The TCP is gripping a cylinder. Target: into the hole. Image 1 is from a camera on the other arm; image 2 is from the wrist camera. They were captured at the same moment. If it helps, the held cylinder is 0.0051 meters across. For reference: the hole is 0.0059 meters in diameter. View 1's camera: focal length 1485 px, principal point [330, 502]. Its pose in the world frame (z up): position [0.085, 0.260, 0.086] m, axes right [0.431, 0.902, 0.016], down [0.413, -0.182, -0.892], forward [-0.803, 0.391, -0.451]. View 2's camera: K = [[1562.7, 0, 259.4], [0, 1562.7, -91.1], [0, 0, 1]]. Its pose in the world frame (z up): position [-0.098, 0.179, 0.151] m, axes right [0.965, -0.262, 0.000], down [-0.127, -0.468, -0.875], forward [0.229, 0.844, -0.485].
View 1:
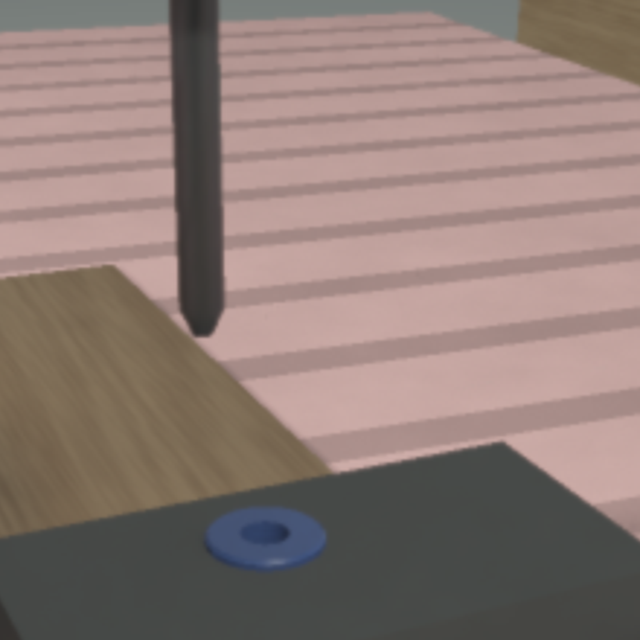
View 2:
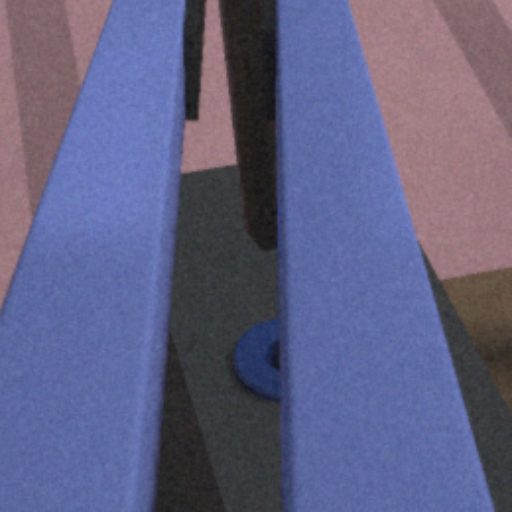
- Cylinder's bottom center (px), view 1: [202, 334]
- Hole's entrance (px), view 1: [265, 532]
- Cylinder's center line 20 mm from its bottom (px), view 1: [197, 150]
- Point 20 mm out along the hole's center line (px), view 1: [264, 373]
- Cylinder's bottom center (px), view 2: [268, 244]
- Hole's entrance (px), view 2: [288, 354]
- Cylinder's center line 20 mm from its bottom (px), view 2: [253, 104]
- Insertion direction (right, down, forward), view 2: [0.00, 0.87, 0.48]
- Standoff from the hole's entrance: 23.9 mm
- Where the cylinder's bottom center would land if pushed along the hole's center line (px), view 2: [268, 393]
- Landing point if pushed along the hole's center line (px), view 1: [207, 526]

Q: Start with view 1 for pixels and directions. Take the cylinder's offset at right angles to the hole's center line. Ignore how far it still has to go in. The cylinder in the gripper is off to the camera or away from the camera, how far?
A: Away from the camera, 1.8 mm.

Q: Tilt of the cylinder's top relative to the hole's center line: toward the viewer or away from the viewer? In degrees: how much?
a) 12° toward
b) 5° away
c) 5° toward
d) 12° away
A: b

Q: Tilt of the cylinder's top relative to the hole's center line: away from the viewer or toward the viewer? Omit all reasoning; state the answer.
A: Away

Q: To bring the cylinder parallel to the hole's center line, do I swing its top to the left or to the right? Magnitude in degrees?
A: 0°

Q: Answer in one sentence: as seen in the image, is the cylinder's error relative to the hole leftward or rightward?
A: Its error is leftward.

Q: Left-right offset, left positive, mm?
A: 6.8 mm

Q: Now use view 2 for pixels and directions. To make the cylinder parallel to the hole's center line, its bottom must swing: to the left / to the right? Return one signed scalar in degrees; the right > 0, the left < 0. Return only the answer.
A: -5

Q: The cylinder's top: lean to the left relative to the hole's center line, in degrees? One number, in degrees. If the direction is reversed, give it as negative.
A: 5
